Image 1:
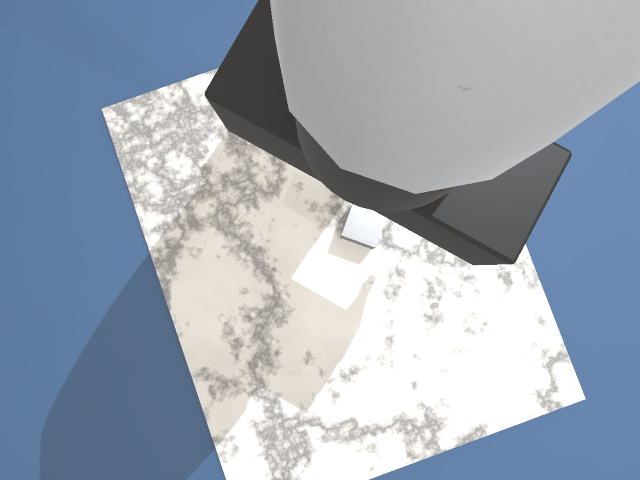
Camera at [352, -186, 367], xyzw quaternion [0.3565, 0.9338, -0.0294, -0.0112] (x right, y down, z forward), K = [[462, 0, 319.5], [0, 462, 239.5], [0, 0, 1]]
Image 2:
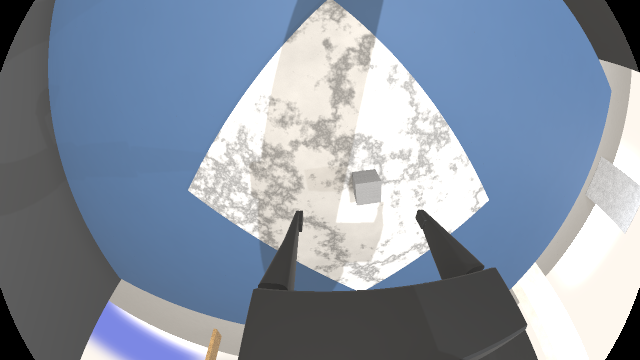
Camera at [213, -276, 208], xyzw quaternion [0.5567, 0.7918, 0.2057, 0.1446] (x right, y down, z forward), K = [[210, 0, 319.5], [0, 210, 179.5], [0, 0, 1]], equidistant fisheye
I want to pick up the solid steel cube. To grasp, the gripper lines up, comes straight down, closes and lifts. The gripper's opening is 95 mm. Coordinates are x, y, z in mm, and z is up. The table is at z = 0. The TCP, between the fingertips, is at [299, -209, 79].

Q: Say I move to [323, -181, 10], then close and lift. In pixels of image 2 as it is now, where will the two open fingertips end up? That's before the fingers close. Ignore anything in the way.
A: [324, 199] and [402, 199]

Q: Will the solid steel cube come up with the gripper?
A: No
